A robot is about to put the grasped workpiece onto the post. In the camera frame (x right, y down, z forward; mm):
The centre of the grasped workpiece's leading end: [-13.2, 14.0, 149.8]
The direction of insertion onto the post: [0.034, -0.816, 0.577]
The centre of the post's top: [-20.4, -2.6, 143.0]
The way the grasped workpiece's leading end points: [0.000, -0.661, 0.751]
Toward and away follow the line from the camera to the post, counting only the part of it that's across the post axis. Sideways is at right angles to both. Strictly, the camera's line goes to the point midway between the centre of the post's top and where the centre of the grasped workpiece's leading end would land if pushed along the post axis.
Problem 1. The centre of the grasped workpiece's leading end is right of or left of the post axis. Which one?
Right

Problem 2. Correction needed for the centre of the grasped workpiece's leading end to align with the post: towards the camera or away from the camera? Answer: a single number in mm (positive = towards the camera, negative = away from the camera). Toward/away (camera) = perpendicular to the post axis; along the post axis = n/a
13.8

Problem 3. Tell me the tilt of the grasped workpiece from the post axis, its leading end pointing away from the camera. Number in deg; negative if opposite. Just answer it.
14
